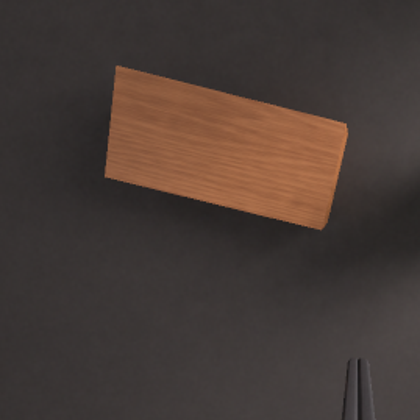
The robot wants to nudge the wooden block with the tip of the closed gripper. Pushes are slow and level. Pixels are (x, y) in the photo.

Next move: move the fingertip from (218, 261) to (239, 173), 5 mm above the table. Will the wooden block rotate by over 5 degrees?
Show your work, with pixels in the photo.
In the photo, it goes mostly up.
The center of mass is at (235, 153). Projected to the push's height, it's at (243, 155).
The push's line passes through the center of mass.
Pushing up, through the center of mass, slides it with almost no turn.
Answer: No
